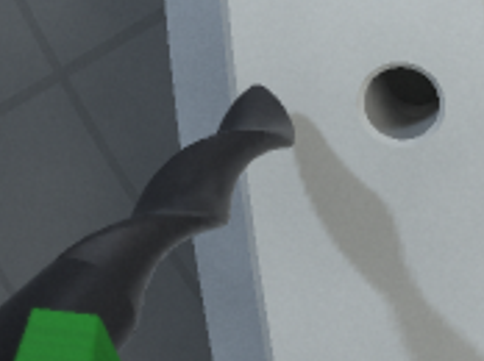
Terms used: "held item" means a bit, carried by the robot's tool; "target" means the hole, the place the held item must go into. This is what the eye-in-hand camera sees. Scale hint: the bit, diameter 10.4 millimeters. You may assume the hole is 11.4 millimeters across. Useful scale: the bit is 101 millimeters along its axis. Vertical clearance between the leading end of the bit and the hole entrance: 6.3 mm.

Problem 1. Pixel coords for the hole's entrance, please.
(400, 105)
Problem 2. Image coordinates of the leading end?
(272, 114)
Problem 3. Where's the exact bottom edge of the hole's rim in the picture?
(401, 141)
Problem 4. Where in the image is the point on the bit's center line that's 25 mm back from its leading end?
(207, 182)
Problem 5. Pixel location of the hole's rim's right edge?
(439, 106)
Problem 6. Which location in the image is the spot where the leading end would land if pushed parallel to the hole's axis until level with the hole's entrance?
(282, 105)
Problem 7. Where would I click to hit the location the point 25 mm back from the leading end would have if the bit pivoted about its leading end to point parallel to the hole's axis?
(222, 159)
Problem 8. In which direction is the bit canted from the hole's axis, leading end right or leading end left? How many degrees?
Right, 5 degrees
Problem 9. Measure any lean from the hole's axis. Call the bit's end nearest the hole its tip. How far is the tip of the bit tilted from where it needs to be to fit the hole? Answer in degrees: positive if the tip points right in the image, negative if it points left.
+5°
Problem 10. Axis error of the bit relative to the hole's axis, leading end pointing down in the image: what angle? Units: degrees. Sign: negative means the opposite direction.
-8
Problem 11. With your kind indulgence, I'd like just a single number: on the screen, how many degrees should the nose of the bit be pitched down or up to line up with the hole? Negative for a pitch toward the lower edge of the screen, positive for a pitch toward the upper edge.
-8°
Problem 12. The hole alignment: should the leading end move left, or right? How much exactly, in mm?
Right, 17.9 mm
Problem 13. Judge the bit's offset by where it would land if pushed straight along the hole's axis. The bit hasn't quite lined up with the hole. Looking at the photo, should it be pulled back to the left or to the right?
It should be pulled back to the right.
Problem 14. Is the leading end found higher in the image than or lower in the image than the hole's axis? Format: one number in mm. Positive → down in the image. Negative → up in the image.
0.9
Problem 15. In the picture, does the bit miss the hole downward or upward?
It misses downward in the picture.
